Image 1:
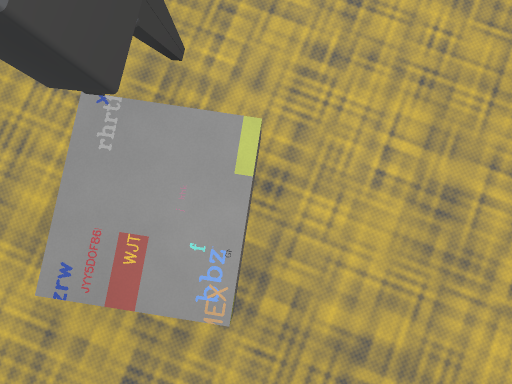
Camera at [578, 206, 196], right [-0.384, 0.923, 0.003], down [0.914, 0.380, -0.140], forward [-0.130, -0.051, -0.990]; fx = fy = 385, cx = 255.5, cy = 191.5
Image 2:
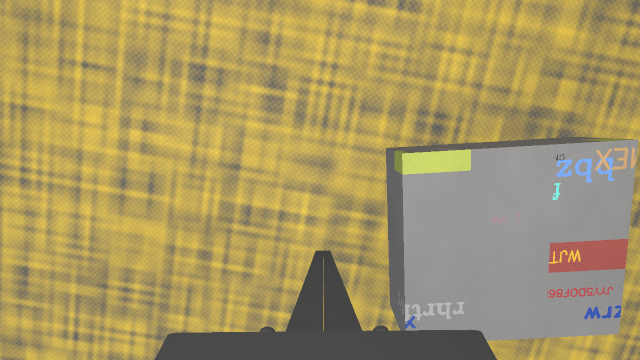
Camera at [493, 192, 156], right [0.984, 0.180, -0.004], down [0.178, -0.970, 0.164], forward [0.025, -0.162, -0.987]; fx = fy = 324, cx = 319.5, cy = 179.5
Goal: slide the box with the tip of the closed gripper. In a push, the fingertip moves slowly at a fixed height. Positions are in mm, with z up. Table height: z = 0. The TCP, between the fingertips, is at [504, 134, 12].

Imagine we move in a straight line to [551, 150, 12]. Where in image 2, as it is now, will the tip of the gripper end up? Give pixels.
[429, 238]

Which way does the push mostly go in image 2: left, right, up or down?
right

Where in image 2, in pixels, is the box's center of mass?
[494, 234]

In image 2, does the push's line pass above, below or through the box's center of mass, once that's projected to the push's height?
Through it

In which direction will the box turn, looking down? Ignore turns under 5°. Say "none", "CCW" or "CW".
none

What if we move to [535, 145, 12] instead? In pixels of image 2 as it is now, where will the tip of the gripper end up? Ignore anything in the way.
[391, 243]

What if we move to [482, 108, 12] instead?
[266, 296]

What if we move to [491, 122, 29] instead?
[287, 291]

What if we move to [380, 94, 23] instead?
[32, 299]
